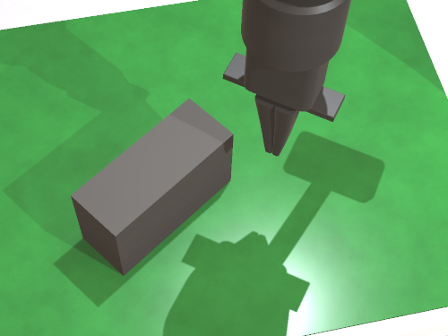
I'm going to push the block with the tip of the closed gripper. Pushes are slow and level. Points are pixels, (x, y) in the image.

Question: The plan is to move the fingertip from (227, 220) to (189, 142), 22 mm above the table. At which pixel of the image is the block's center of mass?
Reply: (156, 187)

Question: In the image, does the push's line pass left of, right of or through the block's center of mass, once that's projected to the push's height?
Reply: Right of it

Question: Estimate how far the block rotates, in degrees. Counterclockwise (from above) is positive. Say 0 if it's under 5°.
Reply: 38
